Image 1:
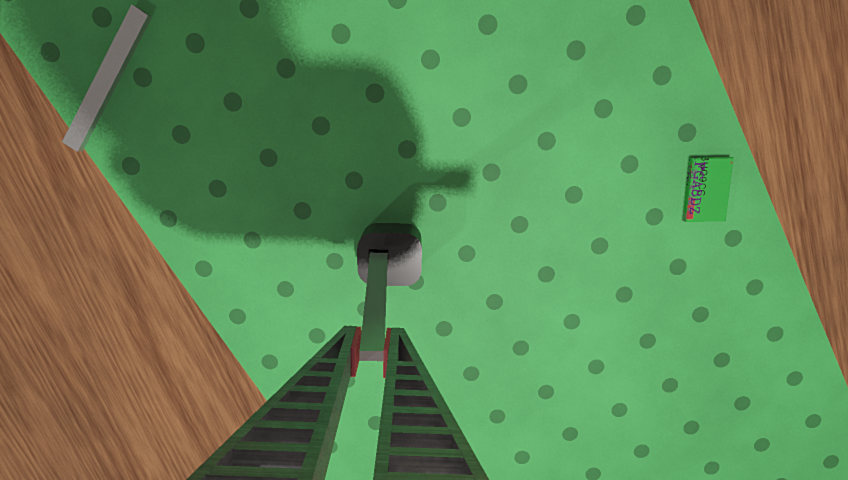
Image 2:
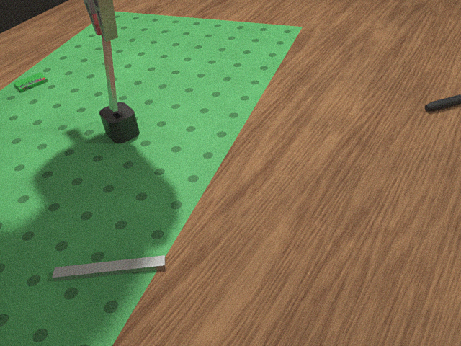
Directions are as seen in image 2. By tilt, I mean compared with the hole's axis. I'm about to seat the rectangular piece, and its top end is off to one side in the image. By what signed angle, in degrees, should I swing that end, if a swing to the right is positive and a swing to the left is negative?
-9°
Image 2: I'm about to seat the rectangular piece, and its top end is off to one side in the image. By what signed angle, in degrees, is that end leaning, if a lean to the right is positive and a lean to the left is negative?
9°
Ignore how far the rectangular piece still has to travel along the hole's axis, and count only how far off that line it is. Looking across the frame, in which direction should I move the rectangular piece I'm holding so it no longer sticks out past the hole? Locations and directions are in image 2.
To the right.
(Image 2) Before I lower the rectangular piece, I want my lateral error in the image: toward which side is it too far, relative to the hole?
The left.
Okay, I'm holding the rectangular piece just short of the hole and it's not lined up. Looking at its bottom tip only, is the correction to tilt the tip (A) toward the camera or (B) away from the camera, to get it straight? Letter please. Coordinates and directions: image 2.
B
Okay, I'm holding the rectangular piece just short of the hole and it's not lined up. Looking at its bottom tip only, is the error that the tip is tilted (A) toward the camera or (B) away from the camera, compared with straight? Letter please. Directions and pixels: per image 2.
A
